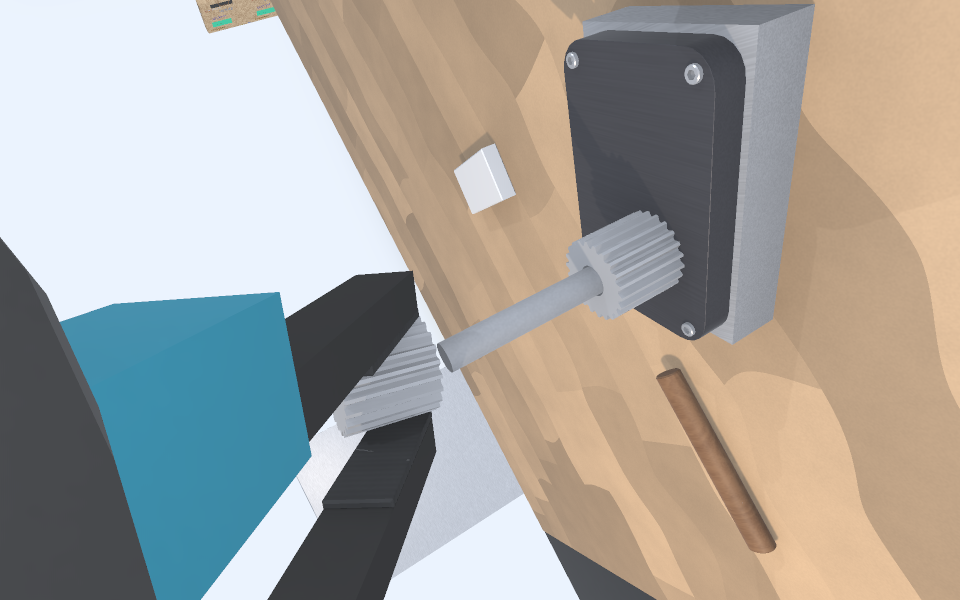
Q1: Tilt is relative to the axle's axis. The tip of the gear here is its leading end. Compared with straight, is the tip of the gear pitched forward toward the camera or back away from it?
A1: The tip is pitched back away from the camera.
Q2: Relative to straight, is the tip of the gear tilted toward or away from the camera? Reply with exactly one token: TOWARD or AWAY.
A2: AWAY
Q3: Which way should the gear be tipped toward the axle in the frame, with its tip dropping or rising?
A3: rising
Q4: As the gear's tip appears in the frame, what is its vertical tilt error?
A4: Tip tilted down
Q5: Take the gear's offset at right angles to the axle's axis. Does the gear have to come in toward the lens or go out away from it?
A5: out
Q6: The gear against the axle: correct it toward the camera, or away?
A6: away
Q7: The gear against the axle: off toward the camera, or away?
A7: toward the camera
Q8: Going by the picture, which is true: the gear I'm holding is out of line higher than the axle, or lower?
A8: higher
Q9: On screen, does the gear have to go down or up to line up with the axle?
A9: Down
